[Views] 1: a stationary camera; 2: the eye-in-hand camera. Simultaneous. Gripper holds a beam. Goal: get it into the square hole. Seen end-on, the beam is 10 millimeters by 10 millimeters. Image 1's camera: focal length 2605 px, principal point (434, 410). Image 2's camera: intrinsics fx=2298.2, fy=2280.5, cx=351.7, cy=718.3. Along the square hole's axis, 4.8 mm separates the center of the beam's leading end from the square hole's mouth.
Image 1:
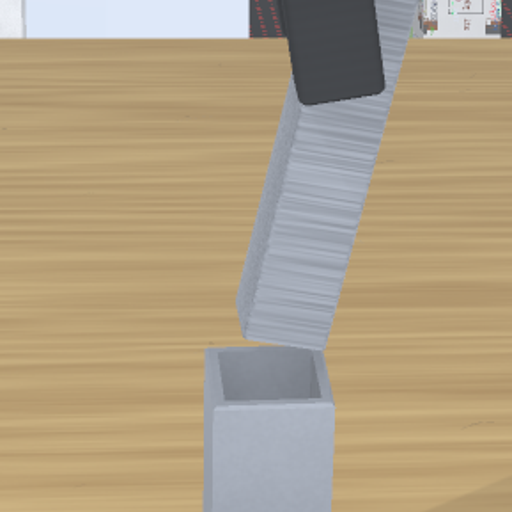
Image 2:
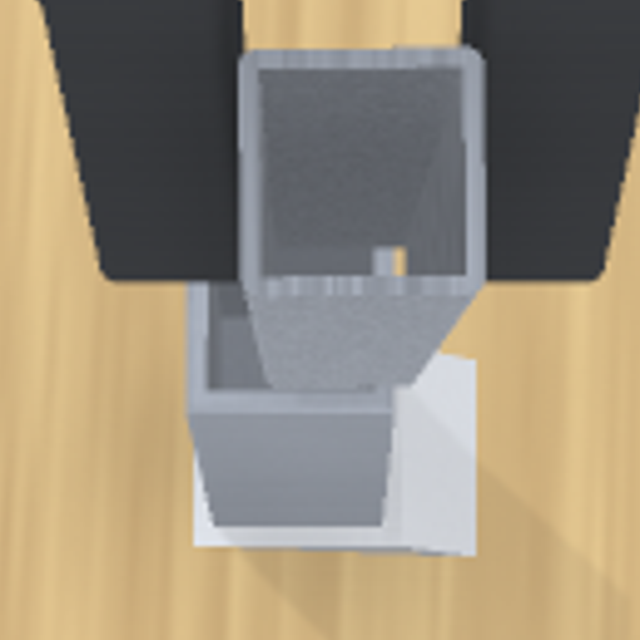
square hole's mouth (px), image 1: (268, 374)
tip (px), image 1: (279, 324)
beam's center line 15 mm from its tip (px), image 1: (308, 212)
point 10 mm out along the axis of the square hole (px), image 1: (270, 300)
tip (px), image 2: (340, 312)
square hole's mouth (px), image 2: (290, 311)
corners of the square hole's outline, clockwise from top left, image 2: (208, 231), (373, 232), (373, 392), (206, 391)
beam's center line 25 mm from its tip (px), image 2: (347, 268)
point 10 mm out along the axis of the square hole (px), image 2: (287, 264)
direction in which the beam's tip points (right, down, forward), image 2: [-0.02, -0.08, 1.00]
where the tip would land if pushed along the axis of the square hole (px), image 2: (340, 333)
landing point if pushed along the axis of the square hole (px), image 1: (279, 359)
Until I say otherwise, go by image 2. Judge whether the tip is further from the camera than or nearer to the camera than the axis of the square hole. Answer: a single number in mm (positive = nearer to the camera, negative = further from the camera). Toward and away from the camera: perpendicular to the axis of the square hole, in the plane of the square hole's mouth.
1.6
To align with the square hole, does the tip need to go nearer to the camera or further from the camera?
further
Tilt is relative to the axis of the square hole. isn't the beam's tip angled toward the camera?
no
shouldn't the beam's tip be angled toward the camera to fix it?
yes
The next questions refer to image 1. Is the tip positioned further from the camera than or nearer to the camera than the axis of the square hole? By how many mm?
3.5 mm further
